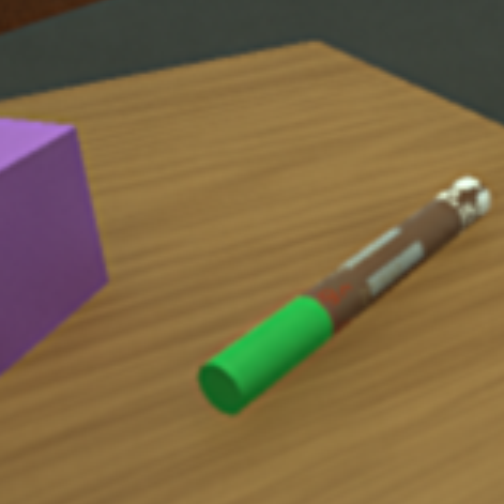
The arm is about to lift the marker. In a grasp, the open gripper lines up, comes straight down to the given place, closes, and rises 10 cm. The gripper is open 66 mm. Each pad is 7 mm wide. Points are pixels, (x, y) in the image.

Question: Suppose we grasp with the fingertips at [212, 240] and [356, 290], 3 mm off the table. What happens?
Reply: A finger hits the marker on the way in.
